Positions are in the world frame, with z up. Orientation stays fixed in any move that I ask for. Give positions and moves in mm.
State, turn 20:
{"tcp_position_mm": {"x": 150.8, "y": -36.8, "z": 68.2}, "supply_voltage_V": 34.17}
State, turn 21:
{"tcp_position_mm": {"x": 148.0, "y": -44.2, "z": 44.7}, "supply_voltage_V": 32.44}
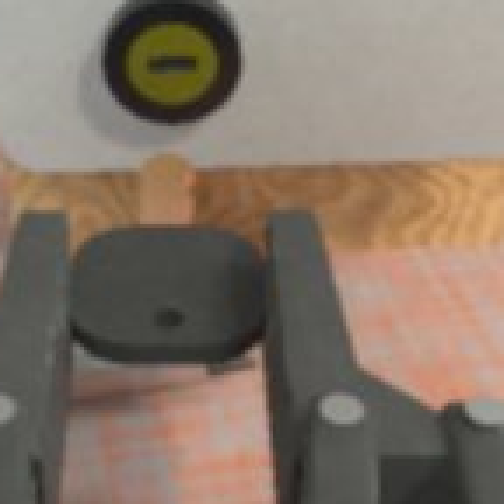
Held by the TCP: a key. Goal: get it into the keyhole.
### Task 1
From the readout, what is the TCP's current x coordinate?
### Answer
148.0
